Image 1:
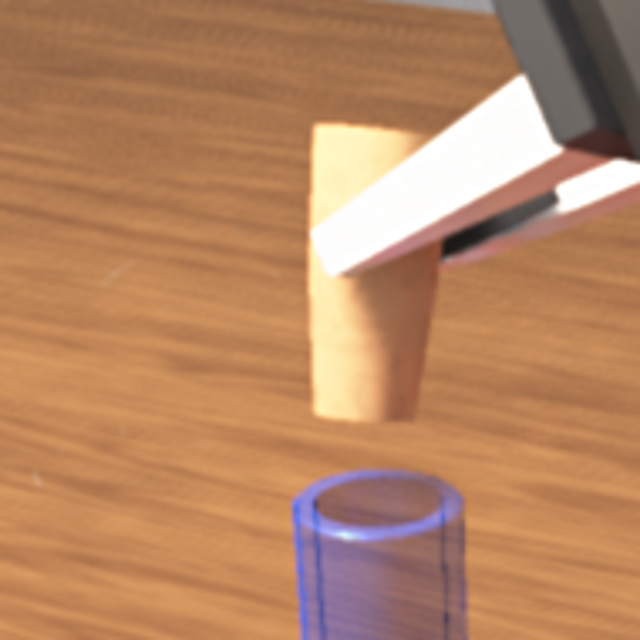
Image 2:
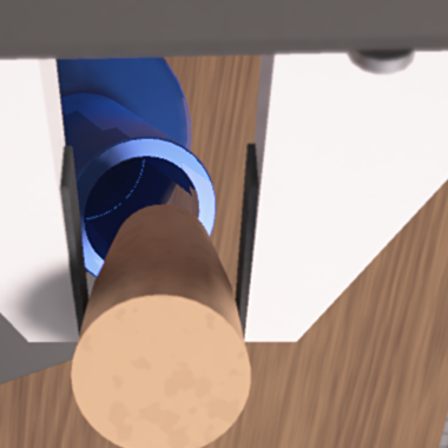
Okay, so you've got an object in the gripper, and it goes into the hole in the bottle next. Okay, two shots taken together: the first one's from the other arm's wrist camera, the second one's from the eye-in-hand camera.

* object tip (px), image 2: (162, 251)
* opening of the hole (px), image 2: (142, 215)
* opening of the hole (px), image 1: (378, 501)
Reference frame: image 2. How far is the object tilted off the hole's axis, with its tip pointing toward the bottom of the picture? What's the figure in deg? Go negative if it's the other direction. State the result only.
-1
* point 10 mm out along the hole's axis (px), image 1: (375, 441)
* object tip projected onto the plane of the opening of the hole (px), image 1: (369, 498)
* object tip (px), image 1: (364, 417)
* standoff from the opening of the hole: 14 mm
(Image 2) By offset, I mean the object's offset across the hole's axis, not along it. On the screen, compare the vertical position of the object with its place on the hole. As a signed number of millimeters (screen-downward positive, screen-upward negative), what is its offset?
+2 mm
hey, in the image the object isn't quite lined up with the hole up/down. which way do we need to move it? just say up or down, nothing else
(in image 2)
up
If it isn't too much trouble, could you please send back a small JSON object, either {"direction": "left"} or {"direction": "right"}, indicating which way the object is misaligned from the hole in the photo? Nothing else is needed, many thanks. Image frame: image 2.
{"direction": "left"}
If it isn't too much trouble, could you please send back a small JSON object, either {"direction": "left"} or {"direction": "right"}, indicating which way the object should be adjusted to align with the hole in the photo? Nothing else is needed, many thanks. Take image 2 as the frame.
{"direction": "right"}
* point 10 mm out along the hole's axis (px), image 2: (160, 232)
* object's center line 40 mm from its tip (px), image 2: (160, 368)
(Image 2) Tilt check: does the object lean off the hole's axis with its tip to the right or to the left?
right
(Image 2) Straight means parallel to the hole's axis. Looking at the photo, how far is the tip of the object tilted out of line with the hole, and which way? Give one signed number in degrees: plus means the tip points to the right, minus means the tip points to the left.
18°
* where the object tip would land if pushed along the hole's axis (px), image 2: (138, 226)
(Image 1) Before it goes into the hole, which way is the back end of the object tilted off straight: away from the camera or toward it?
The back end is tilted 17° away from the camera.
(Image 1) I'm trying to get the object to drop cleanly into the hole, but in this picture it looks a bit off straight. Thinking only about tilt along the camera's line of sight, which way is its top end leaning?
Away from the camera
